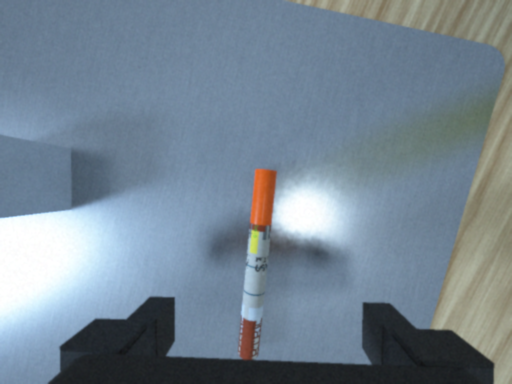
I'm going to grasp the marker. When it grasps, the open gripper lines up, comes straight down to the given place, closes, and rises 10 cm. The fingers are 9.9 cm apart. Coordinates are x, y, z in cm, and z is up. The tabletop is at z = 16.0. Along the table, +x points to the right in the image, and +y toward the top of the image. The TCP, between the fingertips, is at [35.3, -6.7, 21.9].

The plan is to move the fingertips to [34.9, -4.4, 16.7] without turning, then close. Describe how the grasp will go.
It's held firmly, and lifts cleanly.

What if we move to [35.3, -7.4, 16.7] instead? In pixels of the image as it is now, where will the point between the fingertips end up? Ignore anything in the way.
[266, 289]

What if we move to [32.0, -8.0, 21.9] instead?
[205, 344]

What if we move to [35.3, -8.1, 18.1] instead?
[266, 308]
